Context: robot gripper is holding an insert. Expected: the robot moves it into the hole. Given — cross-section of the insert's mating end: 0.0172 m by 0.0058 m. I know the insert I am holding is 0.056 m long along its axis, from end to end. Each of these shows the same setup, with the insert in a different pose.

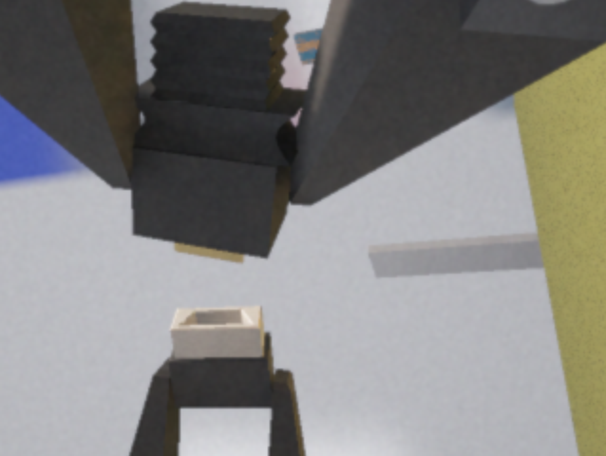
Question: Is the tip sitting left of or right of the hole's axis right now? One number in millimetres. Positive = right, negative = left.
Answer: 0.9
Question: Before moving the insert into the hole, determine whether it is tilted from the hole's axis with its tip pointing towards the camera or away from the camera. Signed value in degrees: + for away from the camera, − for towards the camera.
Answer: 4
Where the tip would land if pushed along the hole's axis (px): [220, 324]
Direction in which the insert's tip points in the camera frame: [-0.03, 0.90, 0.44]

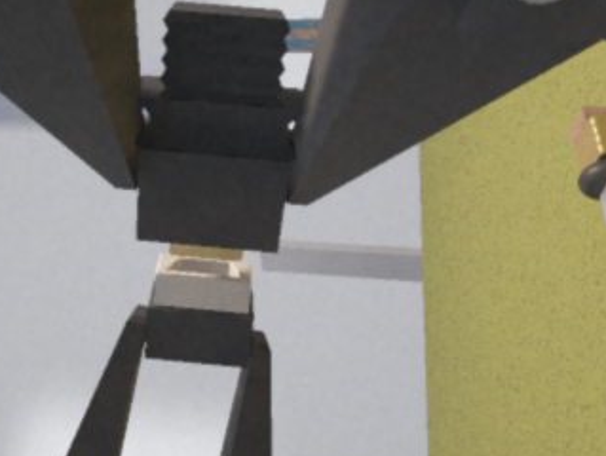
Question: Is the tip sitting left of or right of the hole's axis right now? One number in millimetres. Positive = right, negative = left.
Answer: 0.0
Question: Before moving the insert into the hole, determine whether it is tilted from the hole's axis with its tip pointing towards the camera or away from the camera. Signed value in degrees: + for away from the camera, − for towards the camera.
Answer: 0
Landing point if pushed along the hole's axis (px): [204, 266]
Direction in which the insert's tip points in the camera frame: [-0.07, 0.91, 0.41]

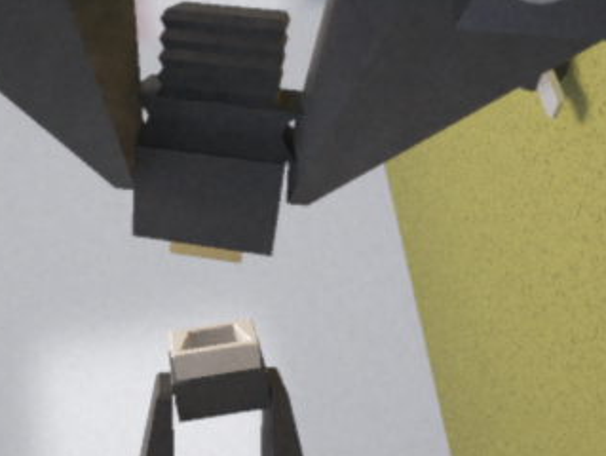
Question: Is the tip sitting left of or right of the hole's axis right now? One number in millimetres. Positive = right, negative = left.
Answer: 1.2
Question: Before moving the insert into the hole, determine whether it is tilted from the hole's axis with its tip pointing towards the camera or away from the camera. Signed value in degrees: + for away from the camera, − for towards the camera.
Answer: -8
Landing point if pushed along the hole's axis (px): [218, 340]
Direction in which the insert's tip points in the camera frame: [-0.07, 0.91, 0.41]

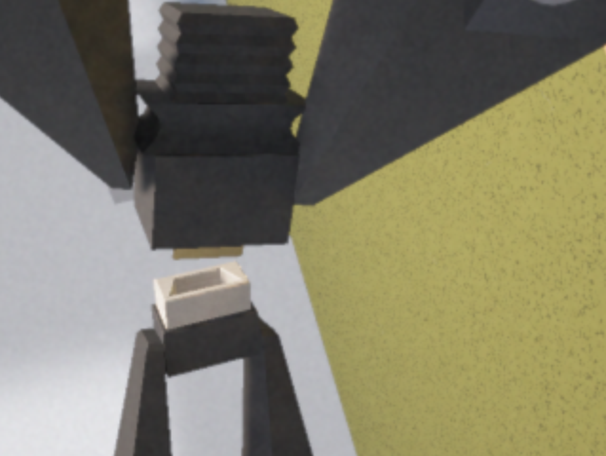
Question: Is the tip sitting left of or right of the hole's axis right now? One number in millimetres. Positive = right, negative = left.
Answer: 1.3
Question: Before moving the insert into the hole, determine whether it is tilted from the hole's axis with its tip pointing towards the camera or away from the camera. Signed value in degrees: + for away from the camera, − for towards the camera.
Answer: -6
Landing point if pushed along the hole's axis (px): [207, 293]
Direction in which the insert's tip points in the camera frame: [-0.07, 0.91, 0.41]

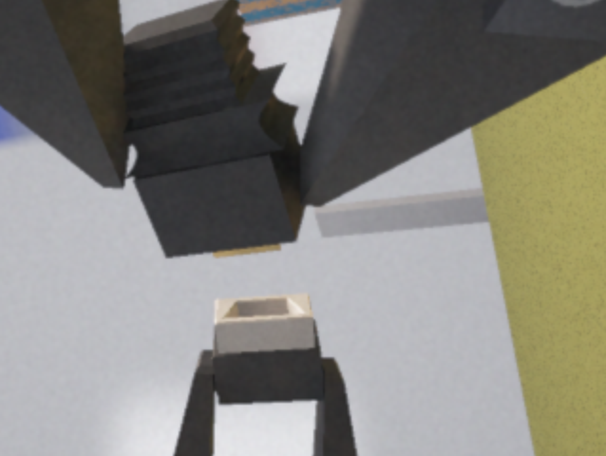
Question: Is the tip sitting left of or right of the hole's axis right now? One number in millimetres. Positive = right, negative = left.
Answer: -1.7
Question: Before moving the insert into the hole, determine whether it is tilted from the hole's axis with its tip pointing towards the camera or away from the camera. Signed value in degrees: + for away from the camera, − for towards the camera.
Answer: 3
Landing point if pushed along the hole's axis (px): [254, 291]
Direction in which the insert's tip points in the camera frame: [0.33, 0.83, 0.45]
